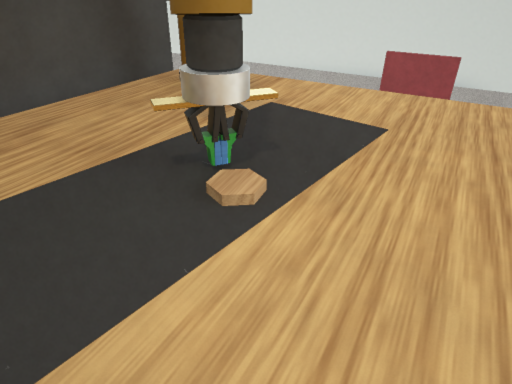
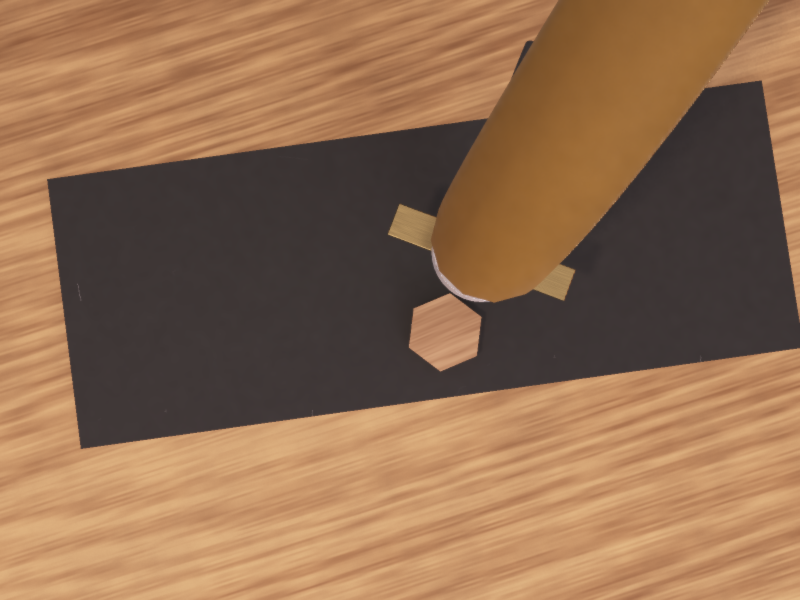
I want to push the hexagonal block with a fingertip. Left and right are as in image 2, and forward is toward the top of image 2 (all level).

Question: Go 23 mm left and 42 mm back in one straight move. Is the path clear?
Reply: No
